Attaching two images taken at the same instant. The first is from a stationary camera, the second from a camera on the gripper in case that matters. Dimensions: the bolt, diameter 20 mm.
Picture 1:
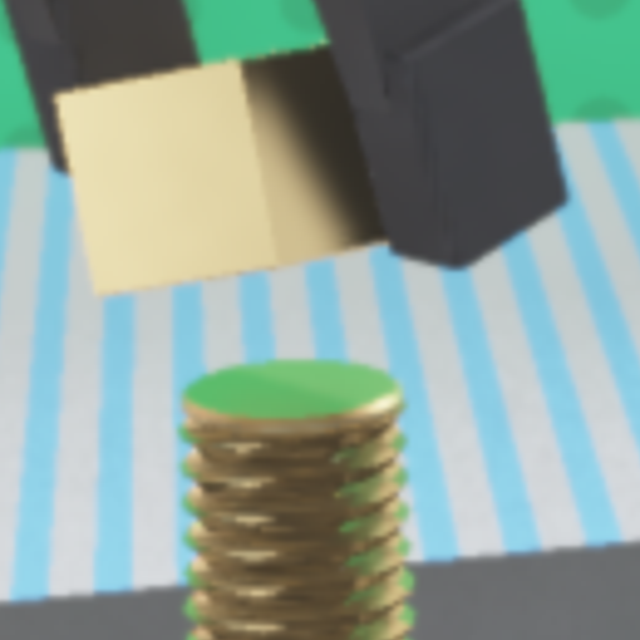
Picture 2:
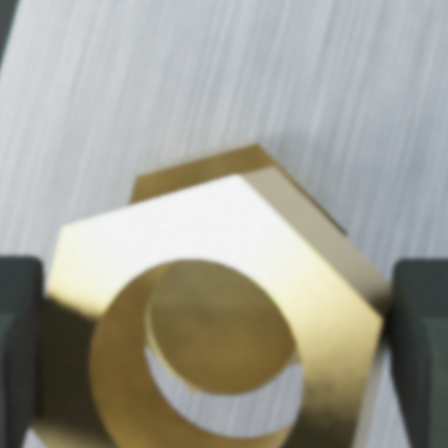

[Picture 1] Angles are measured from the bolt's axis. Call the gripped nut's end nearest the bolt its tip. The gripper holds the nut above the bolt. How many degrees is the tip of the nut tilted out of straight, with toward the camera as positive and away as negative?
+11.8°

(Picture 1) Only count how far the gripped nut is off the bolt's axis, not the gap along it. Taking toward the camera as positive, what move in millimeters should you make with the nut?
-1 mm

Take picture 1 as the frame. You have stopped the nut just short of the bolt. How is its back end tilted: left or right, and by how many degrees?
Left, 8.5°

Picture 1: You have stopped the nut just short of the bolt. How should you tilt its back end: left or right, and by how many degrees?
Right, 8.5°

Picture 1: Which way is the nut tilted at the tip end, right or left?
Right
